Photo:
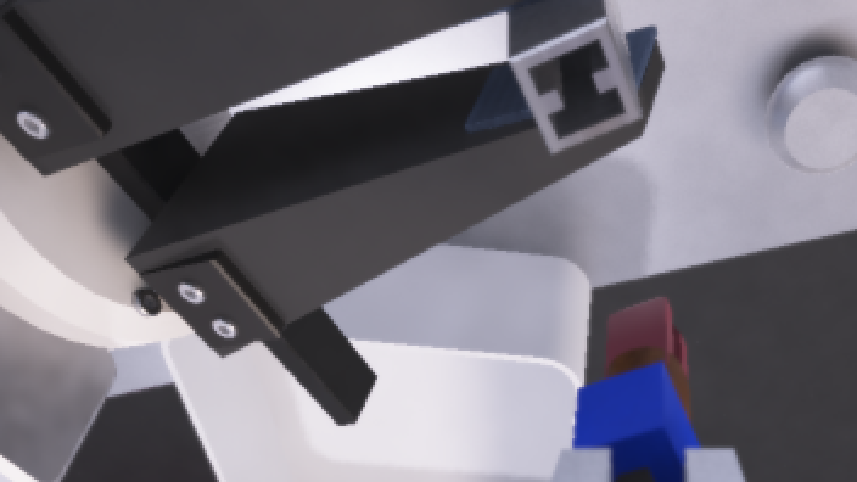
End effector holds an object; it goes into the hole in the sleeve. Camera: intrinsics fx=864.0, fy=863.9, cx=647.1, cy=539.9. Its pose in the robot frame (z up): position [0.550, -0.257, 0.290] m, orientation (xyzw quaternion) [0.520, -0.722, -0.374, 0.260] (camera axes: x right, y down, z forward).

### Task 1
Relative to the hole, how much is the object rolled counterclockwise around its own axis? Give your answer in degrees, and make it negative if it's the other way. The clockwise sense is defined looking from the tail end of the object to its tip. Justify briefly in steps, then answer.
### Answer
Across its tip, its midline runs from (630,324) to (664,312)
Matched to the hole, that would run from (630,323) to (665,313)
So it's rolled about 2° counterclockwise
=> 2
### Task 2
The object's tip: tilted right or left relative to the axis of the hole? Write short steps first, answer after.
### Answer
Tip at (647,318)
30 mm back along its center line: (647,464)
If it were straight, that would be at (675,479)
The difference has a component of 25.0 px left
At about 8.68 px/mm, that's 25.0 / 8.68 = 2.9 mm
Its tail end leans asin(2.9 / 30) = 6° that way, so its tip points right
=> right
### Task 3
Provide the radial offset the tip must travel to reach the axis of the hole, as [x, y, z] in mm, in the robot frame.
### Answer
[26.4, -1.3, -0.1]
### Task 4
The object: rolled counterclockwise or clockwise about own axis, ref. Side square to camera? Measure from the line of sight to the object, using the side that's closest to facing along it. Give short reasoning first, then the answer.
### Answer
Across its tip, its midline runs from (630,324) to (664,312)
Square to the camera, that would run from (629,318) to (666,318)
So it's rolled about 21° counterclockwise
=> counterclockwise
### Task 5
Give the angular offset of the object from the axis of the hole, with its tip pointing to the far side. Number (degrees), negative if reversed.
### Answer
6
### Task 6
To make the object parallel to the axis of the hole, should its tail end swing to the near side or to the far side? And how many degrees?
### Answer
far side, 6 deg
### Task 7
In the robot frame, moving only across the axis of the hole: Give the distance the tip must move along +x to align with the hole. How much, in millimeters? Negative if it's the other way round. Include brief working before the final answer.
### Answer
Move right ≈ -4.5 mm, along [-0.22, -0.97, -0.12]
Move to the far side ≈ -26.1 mm, along [-0.98, 0.22, 0.03]
x: -4.5 × -0.22 + -26.1 × -0.98 = 26.6 mm
=> 26.6
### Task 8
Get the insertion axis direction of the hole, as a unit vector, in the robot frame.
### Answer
[0.00, 0.13, -0.99]
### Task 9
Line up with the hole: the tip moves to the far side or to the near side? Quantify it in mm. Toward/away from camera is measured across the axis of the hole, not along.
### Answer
near side, 26.1 mm
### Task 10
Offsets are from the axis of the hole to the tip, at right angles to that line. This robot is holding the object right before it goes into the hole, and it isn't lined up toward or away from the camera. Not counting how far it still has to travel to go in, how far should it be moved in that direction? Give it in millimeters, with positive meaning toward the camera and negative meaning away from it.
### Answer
+26.1 mm
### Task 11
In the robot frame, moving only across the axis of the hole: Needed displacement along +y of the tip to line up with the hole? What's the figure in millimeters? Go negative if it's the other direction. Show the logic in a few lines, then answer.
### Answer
Move right ≈ -4.5 mm, along [-0.22, -0.97, -0.12]
Move to the far side ≈ -26.1 mm, along [-0.98, 0.22, 0.03]
y: -4.5 × -0.97 + -26.1 × 0.22 = -1.4 mm
=> -1.4
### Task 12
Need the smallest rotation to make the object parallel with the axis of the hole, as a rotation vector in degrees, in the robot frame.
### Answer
[4, -7, -1]
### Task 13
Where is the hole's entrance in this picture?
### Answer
(577,91)
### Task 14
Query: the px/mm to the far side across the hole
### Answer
8.4
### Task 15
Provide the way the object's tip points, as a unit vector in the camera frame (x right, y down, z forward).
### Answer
[0.00, -0.73, 0.68]
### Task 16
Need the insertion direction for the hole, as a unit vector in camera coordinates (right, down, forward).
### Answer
[-0.11, -0.78, 0.61]
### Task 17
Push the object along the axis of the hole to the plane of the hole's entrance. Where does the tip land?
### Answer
(639,267)
